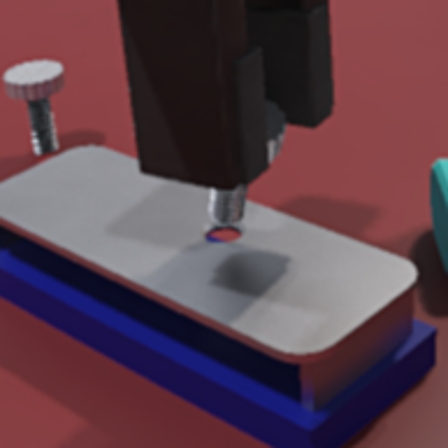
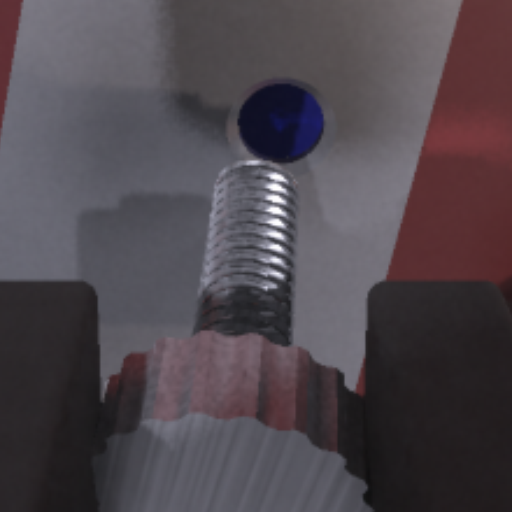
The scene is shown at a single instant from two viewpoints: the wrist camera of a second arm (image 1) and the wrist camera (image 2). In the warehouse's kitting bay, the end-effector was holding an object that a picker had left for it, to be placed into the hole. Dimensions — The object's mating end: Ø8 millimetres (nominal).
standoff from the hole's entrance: 6 mm
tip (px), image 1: x=225, y=215
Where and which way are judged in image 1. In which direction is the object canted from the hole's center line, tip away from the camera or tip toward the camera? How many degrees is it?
14 degrees away
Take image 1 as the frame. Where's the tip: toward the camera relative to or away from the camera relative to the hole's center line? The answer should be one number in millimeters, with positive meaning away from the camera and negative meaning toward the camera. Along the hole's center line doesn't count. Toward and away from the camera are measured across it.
-4
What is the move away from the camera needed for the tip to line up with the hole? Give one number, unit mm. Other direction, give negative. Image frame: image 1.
+4
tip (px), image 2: x=257, y=188
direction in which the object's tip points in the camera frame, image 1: [-0.08, 0.74, 0.67]
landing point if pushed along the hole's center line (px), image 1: x=228, y=238
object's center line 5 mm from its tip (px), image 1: x=228, y=198
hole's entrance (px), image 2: x=281, y=128
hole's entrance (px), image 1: x=222, y=230
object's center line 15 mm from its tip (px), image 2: x=243, y=332
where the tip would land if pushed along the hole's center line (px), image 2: x=255, y=156
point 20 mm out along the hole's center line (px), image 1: x=215, y=152
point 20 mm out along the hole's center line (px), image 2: x=295, y=245
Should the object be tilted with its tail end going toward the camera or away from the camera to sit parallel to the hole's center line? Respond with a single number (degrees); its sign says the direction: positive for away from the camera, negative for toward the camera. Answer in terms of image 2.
-17
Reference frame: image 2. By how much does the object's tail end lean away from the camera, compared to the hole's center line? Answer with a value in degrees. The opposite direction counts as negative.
+17
